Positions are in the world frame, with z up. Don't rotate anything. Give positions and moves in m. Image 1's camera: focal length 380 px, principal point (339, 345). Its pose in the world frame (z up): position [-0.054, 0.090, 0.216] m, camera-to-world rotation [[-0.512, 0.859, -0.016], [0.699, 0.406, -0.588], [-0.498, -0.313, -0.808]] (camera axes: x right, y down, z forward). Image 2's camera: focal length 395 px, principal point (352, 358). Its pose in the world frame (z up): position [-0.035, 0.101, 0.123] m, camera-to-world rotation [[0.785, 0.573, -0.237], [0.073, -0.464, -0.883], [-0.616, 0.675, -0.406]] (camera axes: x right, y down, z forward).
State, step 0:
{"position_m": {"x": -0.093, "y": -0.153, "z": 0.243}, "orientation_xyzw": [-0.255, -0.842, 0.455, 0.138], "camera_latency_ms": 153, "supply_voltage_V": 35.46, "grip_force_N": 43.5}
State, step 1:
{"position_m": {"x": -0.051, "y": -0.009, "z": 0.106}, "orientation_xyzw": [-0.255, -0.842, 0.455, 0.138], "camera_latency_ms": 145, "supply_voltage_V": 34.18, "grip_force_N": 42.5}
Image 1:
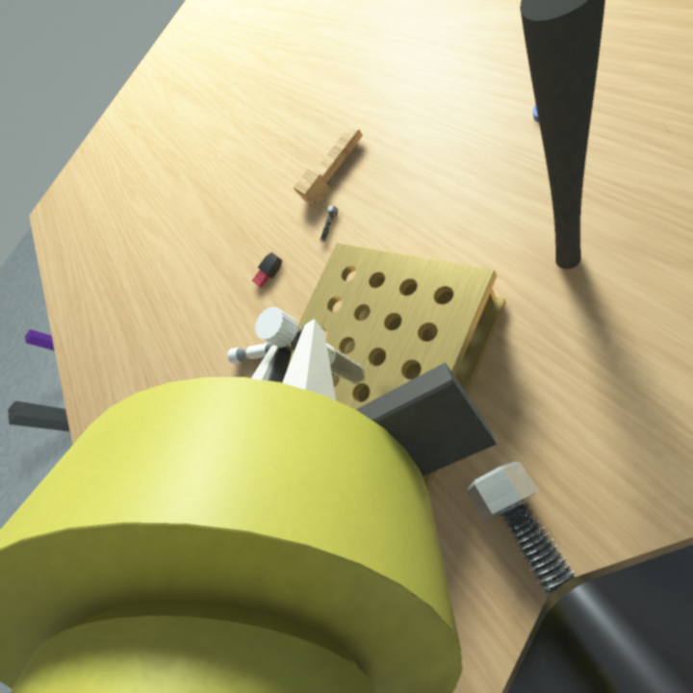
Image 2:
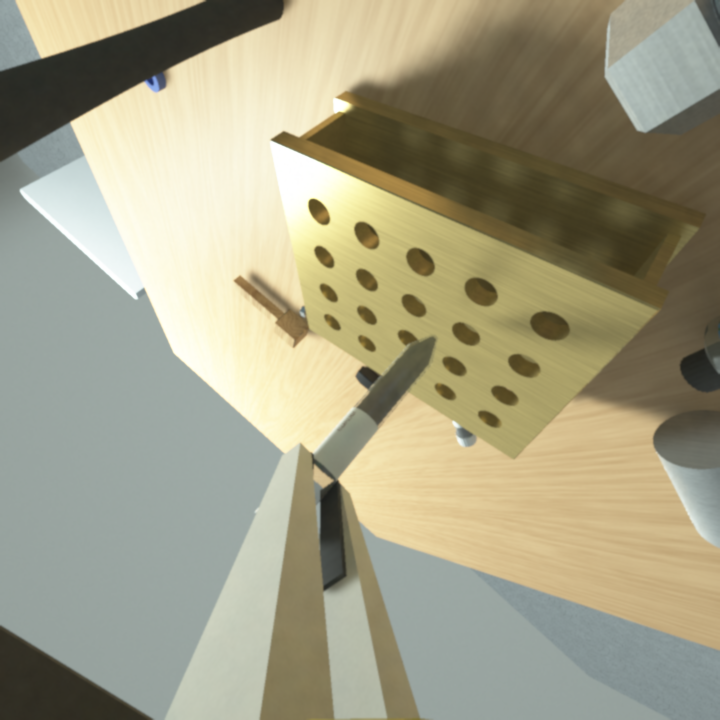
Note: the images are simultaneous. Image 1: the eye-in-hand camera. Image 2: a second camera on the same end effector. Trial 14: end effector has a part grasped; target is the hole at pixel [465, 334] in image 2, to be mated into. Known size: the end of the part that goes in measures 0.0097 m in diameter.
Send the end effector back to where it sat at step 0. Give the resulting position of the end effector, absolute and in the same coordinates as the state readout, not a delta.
{"x": -0.093, "y": -0.153, "z": 0.243}
